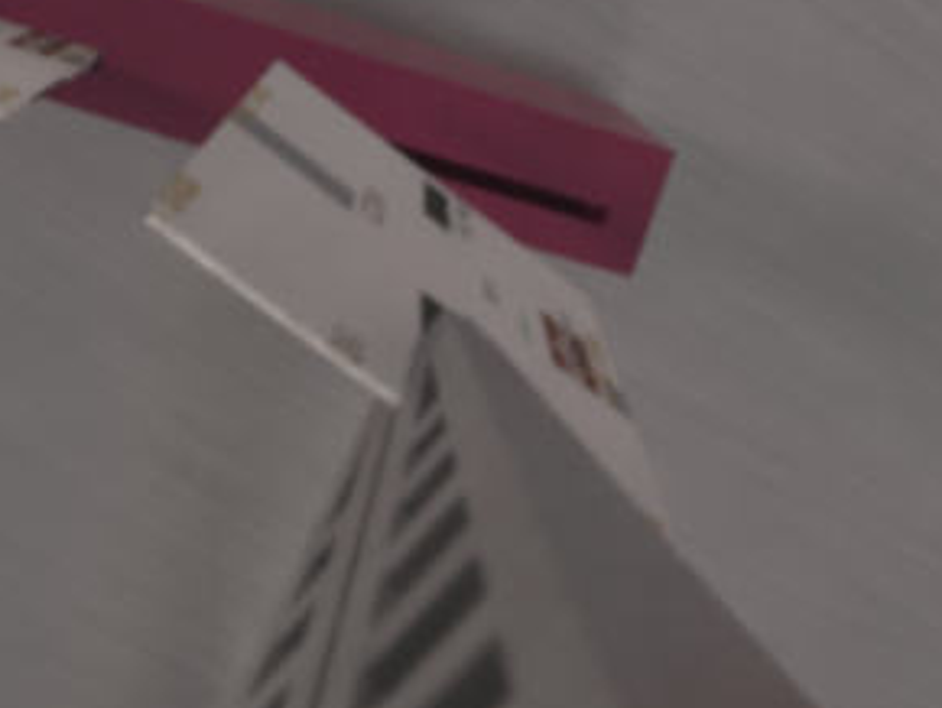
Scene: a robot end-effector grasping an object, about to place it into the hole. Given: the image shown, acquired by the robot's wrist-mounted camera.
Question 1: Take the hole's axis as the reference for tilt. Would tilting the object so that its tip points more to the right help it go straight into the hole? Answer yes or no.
no
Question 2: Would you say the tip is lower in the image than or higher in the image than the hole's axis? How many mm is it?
0.0 mm
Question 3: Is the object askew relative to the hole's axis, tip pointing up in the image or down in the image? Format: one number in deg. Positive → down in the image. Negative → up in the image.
-0.4
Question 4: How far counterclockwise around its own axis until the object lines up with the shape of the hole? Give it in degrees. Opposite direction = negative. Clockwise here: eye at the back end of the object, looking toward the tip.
20.2
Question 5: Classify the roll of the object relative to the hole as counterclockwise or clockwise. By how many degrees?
clockwise, 20.2 degrees
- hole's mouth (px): (428, 163)
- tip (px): (433, 182)
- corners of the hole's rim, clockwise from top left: (248, 97), (609, 208), (602, 226), (242, 116)
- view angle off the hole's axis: 11.7 degrees
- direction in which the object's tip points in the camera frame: [0.00, -0.15, 0.99]
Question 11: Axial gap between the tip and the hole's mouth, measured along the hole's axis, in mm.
Hard to tell when looking along the axis: roughly 0 to 19 mm. A look from the side would help.
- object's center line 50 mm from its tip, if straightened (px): (460, 286)
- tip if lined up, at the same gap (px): (433, 182)
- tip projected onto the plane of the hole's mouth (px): (428, 163)
